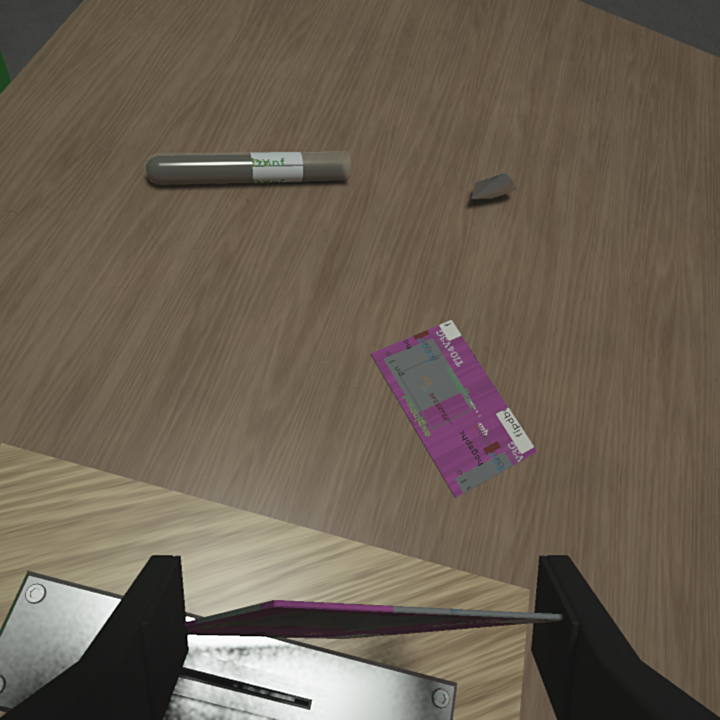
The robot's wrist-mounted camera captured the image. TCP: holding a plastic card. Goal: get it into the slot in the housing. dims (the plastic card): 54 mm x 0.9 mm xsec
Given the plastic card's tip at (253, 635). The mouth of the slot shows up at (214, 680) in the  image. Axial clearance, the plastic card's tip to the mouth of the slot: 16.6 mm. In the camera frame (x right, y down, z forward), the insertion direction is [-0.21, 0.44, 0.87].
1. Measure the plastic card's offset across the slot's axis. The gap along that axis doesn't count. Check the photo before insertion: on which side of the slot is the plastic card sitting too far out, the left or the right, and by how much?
The right, 8.8 mm
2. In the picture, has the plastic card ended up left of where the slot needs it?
No
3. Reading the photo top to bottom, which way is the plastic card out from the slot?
Toward the top
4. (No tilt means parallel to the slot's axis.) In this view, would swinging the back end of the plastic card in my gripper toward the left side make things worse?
No
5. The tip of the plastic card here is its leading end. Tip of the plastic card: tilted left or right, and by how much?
Left by 15.9°
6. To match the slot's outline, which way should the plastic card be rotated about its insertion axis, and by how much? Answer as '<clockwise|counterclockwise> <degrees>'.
clockwise 12.8
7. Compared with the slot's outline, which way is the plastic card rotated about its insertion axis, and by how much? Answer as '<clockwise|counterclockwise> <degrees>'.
counterclockwise 12.8
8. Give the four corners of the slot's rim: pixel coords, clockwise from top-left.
(122, 654), (306, 700), (305, 706), (120, 659)
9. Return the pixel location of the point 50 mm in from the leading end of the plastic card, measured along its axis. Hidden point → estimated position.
(336, 624)
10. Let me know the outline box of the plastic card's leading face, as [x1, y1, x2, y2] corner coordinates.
[153, 630, 340, 639]
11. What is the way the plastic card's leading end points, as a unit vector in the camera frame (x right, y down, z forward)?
[-0.47, 0.40, 0.79]
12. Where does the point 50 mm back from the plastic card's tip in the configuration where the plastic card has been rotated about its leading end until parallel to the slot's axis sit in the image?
(268, 622)
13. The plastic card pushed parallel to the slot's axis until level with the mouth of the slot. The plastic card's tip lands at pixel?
(249, 638)
